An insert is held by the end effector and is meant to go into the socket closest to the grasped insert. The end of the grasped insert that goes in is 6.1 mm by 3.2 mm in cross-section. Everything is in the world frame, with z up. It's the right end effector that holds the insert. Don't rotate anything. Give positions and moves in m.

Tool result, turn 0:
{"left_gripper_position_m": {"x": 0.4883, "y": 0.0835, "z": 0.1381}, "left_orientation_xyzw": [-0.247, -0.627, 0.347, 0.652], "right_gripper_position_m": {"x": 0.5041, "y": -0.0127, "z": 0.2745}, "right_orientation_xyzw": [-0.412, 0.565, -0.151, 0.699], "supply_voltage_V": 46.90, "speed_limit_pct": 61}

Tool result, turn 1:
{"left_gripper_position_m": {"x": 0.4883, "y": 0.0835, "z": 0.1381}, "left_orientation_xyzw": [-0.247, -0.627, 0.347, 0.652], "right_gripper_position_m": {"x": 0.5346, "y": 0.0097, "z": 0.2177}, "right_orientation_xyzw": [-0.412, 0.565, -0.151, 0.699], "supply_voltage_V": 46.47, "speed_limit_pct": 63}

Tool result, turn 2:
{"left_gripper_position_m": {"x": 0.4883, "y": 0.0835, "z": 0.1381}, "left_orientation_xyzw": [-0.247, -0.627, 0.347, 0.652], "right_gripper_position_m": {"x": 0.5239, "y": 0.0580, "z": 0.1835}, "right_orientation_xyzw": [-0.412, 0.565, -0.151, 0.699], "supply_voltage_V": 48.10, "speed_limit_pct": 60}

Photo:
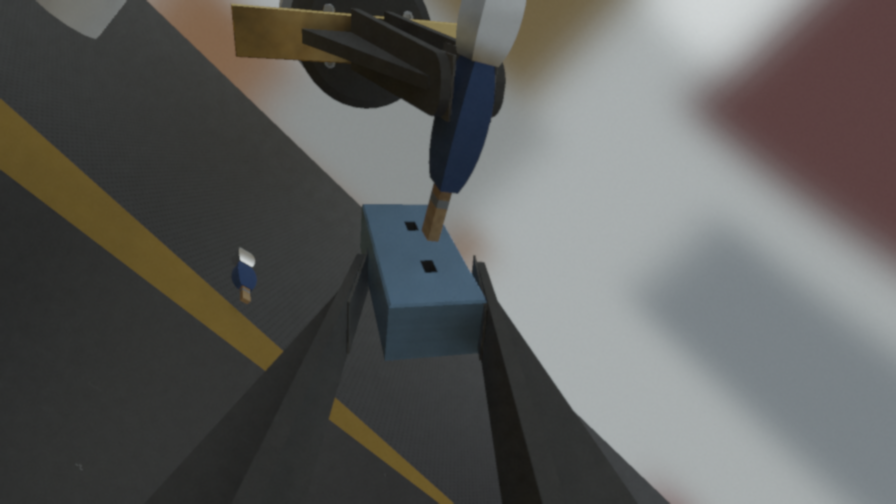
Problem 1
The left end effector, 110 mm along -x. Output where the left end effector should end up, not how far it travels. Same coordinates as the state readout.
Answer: {"x": 0.3783, "y": 0.0835, "z": 0.1381}
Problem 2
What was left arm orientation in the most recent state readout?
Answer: [-0.247, -0.627, 0.347, 0.652]
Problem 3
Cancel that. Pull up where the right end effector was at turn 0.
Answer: {"x": 0.5041, "y": -0.0127, "z": 0.2745}
